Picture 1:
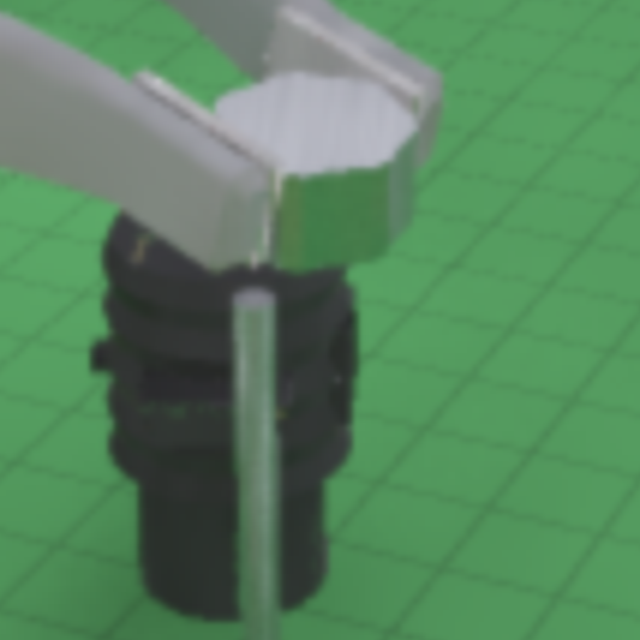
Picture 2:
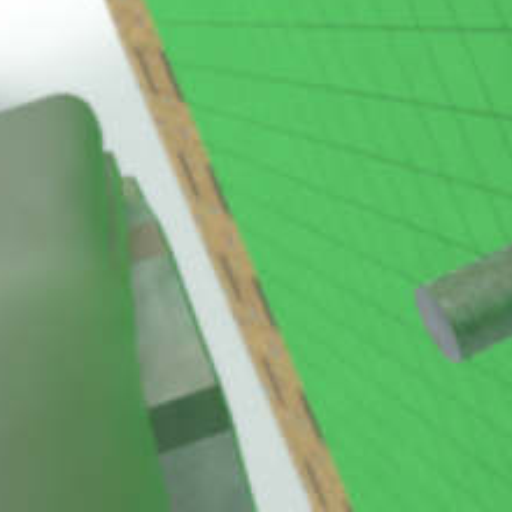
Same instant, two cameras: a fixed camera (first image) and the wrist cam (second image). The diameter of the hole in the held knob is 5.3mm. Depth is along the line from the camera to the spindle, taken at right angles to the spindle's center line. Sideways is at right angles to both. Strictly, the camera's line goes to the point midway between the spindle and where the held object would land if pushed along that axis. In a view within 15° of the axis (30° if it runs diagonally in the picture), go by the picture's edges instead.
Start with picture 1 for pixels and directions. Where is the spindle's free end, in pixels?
(254, 298)
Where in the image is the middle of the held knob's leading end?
(311, 218)
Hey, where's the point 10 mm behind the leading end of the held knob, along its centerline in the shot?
(312, 146)
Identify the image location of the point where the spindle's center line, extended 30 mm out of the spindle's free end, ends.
(249, 75)
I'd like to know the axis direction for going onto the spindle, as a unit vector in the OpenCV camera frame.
[0.01, 0.94, 0.35]
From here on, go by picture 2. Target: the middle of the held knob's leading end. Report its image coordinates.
(192, 347)
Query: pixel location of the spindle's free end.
(437, 325)
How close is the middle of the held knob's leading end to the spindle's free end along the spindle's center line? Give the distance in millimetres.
13.8 mm
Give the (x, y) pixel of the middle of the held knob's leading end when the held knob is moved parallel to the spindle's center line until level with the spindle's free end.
(368, 264)
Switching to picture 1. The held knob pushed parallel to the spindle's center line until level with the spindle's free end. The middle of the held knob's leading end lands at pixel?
(312, 320)
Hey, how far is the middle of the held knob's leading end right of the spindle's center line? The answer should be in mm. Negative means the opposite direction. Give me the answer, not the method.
7.1
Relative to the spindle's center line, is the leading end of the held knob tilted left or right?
left
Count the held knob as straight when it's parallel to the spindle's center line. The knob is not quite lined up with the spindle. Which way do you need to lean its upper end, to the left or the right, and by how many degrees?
To the left, 2°
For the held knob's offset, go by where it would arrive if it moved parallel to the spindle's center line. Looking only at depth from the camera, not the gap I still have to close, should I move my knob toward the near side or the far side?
Toward the far side.
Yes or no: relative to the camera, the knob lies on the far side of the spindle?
No
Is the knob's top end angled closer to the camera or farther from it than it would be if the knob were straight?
It's angled closer to the camera.
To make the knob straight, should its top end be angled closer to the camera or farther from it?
It should be angled farther from the camera.
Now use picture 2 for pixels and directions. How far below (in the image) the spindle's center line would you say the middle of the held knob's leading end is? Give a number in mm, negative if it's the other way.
-5.2
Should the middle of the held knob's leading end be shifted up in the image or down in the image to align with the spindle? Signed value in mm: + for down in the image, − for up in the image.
5.2
